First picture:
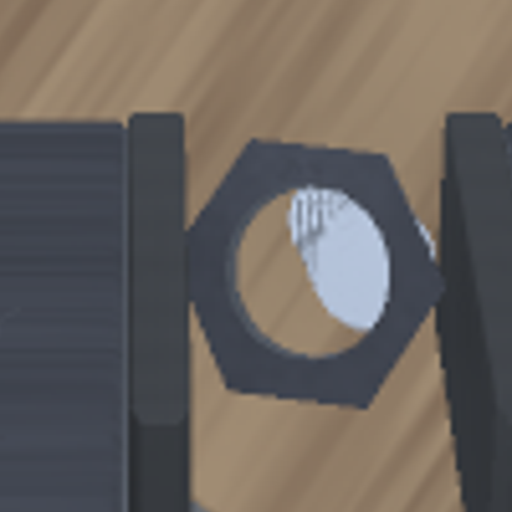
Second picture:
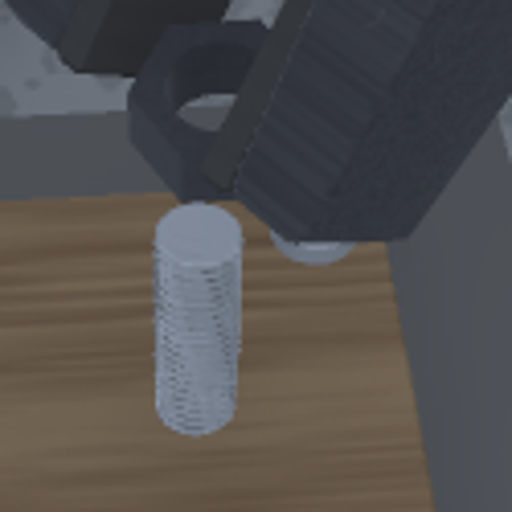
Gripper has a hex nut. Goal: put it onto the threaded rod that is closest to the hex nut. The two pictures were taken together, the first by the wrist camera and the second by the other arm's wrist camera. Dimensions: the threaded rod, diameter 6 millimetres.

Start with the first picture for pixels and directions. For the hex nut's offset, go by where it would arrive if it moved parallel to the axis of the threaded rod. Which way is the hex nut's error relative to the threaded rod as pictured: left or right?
Left
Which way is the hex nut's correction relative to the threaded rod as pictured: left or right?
Right
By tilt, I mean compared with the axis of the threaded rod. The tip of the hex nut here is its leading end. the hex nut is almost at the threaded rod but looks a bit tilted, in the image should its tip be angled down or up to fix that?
its tip should be angled up.
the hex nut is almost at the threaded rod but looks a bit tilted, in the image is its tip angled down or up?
its tip is angled down.
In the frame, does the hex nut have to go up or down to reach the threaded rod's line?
It has to go down in the frame.
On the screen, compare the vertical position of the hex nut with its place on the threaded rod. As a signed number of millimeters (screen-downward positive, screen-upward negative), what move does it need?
+1.5 mm
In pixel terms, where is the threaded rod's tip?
(375, 266)
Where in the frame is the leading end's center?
(314, 270)
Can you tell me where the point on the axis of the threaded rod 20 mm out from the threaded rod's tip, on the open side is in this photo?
(422, 338)
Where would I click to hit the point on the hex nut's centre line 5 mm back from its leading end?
(307, 271)
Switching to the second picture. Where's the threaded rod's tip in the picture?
(198, 233)
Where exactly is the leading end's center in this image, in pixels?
(221, 137)
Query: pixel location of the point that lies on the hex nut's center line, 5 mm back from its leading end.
(222, 87)
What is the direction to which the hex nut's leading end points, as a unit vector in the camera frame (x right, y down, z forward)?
[0.09, 0.58, 0.81]
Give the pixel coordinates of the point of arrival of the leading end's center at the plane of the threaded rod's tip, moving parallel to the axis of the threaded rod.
(218, 275)
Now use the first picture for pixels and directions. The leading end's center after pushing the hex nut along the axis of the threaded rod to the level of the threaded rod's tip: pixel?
(296, 233)
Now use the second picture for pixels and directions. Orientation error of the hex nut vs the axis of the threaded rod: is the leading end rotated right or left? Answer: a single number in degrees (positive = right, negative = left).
1
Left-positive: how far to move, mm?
1.3 mm
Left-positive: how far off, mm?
-1.3 mm
